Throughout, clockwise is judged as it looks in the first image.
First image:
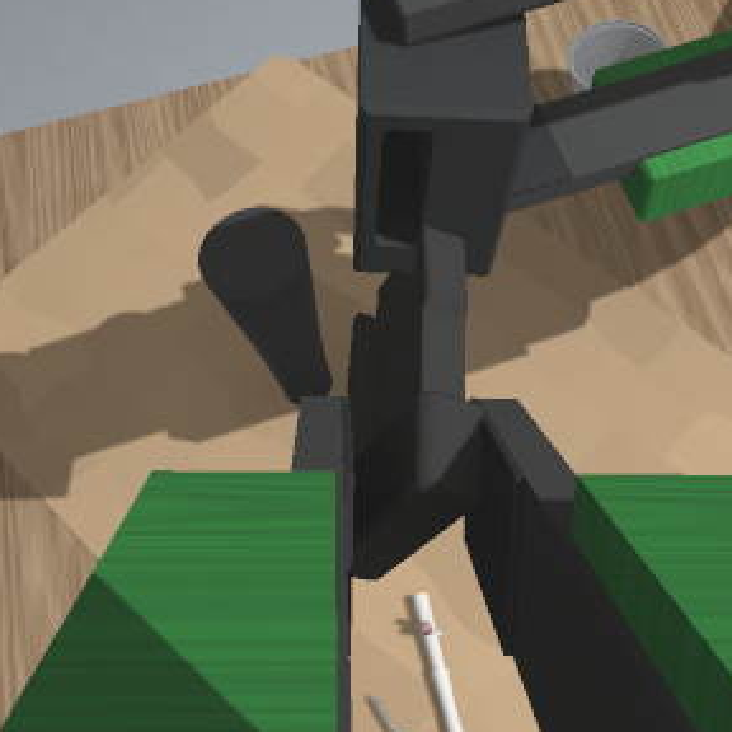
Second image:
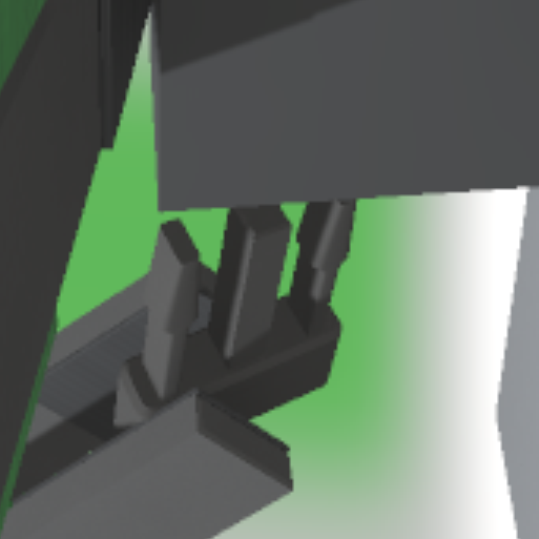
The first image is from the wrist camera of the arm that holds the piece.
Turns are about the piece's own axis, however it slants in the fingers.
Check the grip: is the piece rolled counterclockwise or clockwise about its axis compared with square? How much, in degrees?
Clockwise, 21.8°
